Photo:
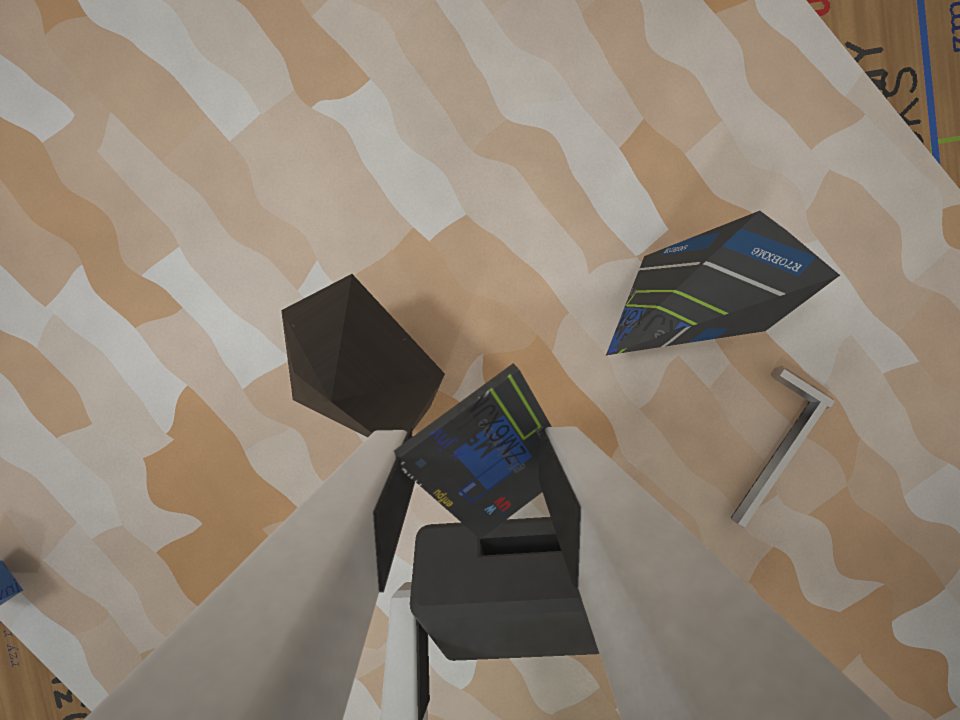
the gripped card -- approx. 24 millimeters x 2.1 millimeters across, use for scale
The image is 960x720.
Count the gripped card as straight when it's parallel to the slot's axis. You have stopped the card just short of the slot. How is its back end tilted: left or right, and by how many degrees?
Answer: Left, 19°
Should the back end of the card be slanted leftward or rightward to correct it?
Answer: It should be slanted rightward.
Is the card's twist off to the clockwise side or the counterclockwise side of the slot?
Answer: counterclockwise
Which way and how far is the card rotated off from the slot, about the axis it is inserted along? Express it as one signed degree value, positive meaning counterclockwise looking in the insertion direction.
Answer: +26°
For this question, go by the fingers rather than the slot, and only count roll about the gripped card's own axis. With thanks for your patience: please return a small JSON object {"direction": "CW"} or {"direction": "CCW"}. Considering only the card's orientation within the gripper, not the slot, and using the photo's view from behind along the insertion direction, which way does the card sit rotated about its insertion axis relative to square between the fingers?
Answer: {"direction": "CCW"}
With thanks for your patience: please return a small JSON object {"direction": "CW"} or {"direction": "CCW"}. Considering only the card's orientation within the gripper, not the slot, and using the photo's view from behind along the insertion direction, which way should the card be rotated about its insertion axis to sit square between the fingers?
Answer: {"direction": "CW"}
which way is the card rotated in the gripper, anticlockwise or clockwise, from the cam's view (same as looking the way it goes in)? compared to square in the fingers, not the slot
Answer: anticlockwise
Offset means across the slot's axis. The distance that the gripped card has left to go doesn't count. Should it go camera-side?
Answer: Yes.
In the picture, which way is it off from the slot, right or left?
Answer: left
